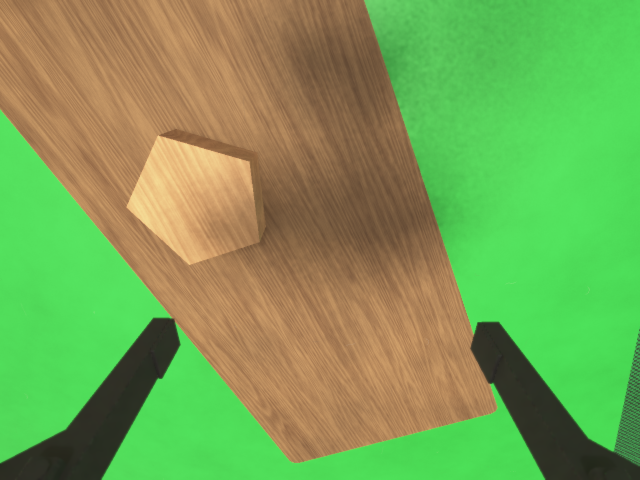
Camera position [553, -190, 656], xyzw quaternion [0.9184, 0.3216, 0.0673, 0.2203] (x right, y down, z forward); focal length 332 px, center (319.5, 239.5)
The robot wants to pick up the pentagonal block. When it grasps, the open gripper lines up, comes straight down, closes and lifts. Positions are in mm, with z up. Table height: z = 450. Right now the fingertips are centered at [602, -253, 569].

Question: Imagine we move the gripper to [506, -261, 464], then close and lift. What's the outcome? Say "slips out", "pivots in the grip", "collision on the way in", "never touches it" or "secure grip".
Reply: slips out
